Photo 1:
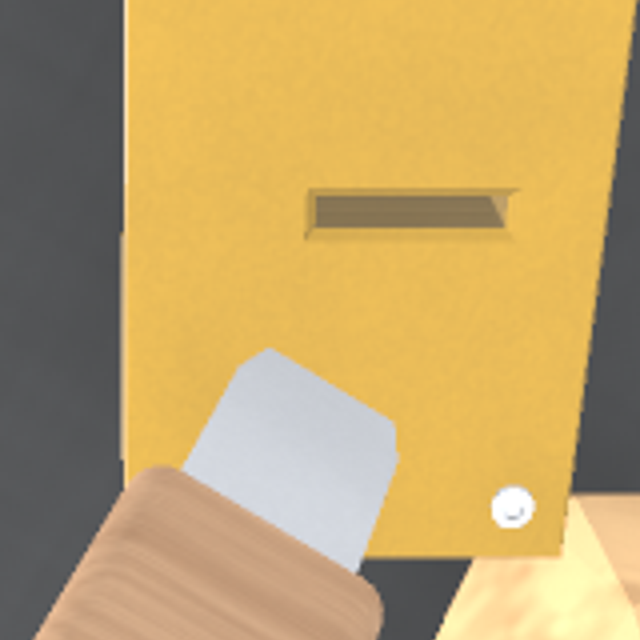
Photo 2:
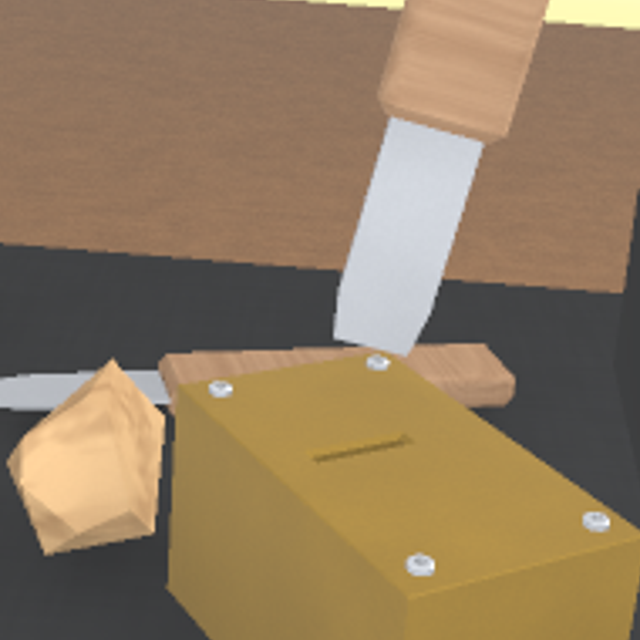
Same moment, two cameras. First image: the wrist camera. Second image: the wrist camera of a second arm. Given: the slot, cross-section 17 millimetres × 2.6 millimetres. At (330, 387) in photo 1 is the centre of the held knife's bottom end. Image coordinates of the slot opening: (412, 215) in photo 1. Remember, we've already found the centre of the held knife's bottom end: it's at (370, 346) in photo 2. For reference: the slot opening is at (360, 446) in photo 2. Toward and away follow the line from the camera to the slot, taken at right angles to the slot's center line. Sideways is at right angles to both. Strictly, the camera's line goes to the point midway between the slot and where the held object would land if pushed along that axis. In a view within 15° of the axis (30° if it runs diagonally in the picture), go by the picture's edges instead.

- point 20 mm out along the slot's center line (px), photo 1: (438, 286)
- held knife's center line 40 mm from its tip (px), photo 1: (243, 576)
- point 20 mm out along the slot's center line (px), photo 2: (372, 332)
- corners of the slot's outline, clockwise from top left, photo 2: (311, 452), (400, 434), (409, 441), (319, 459)
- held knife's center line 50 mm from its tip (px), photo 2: (460, 53)
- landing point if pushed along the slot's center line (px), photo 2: (364, 411)
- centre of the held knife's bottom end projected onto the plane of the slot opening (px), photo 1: (320, 342)

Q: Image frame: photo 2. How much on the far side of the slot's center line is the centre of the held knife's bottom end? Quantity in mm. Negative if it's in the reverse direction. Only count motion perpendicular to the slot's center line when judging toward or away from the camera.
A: 13

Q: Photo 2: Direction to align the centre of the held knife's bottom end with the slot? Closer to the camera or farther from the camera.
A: closer

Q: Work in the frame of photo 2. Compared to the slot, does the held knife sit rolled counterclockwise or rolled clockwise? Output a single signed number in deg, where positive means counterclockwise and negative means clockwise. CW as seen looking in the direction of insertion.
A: -26

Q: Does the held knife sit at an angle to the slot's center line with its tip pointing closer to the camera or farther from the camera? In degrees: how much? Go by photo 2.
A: closer, 8°

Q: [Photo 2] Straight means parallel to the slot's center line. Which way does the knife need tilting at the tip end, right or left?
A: Right
